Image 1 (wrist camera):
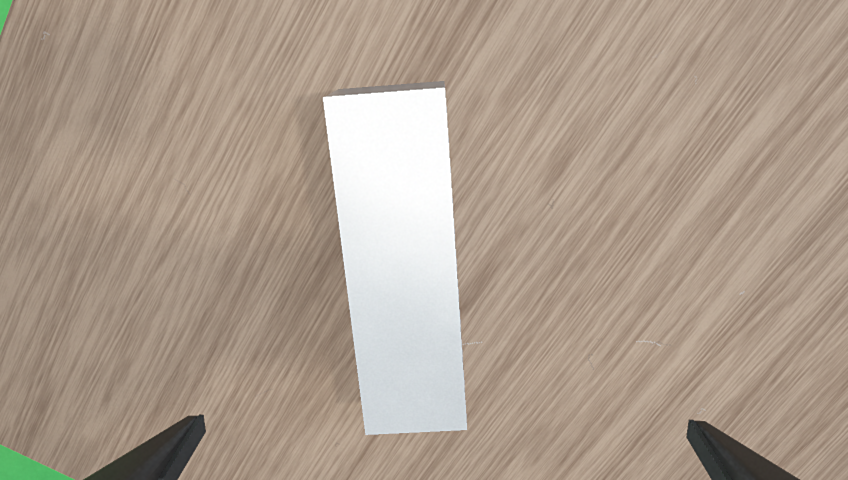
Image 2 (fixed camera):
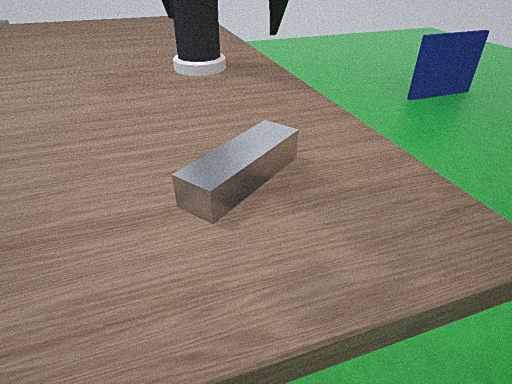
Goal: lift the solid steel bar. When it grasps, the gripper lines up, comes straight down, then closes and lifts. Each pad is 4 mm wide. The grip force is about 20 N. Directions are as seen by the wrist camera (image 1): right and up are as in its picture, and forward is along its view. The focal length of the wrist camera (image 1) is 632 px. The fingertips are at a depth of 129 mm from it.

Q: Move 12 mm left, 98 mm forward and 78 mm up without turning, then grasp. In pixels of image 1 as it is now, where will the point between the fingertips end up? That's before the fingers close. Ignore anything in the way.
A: (402, 127)

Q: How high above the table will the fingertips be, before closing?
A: 13 mm

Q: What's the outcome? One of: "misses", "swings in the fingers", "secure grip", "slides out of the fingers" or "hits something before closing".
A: swings in the fingers
